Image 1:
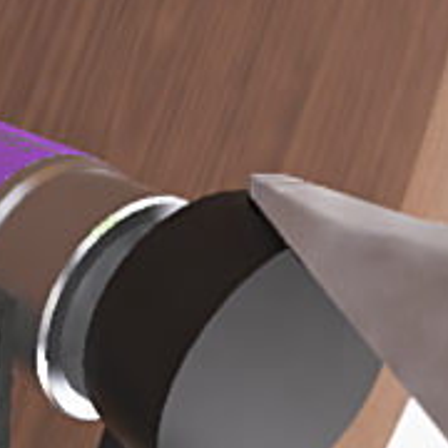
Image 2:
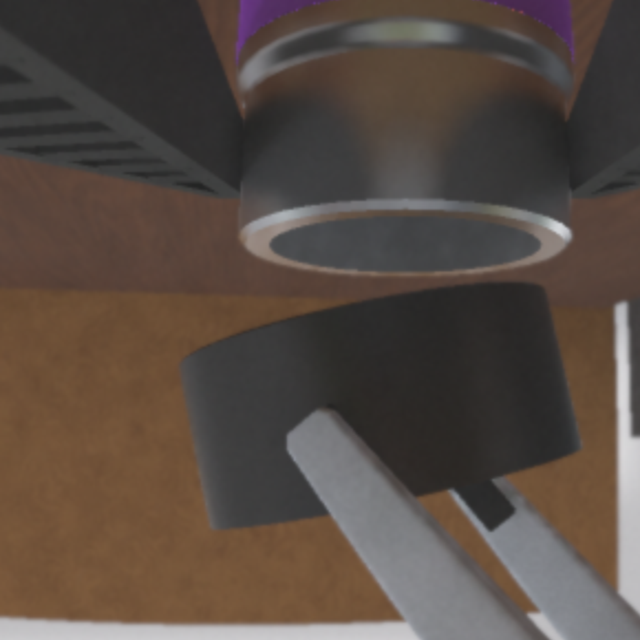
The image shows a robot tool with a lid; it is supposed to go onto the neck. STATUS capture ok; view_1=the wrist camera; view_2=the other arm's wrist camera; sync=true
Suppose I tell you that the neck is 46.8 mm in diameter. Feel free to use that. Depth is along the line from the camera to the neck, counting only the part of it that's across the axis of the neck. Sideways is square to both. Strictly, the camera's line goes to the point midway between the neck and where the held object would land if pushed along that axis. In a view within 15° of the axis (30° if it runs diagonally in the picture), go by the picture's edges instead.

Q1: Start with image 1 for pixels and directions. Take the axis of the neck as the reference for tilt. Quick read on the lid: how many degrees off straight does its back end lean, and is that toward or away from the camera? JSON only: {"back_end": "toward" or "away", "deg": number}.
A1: {"back_end": "toward", "deg": 10.5}
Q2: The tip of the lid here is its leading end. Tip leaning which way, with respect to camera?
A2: Away from the camera.
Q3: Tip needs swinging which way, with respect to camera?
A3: Toward the camera.
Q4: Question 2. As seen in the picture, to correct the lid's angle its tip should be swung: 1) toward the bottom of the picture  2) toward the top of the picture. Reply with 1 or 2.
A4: 1
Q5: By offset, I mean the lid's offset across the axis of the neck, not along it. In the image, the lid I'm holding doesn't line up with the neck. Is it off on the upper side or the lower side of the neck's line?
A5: upper
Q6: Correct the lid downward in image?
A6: Yes
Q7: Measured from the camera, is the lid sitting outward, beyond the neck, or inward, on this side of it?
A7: Outward
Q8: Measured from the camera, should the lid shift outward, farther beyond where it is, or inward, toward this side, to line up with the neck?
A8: Inward
